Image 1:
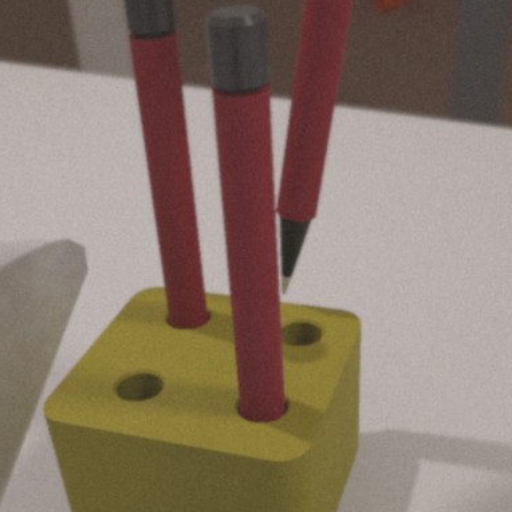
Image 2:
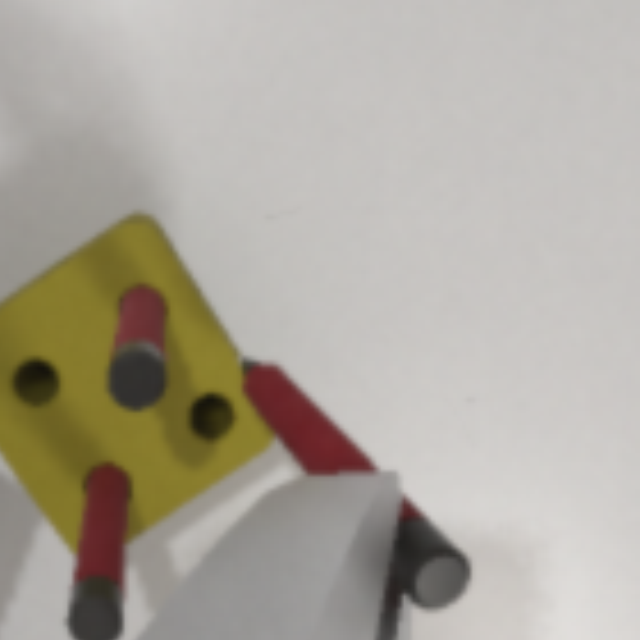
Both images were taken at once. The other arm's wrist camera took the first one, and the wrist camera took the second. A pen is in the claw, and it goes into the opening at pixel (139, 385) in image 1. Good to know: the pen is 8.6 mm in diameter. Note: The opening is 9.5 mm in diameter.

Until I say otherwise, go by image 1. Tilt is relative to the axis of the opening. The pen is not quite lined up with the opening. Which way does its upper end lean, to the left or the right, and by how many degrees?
To the right, 10°
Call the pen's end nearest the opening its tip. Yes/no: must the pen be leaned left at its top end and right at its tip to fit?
yes
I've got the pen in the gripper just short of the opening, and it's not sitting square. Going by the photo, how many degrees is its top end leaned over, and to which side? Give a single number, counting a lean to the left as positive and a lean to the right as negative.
-10°
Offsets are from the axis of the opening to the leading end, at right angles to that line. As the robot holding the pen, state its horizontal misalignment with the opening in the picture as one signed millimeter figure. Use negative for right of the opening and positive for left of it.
-32 mm
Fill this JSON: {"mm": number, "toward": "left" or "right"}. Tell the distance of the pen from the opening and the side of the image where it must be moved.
{"mm": 32, "toward": "left"}
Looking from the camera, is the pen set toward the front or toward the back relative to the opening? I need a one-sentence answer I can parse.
It is set toward the back.
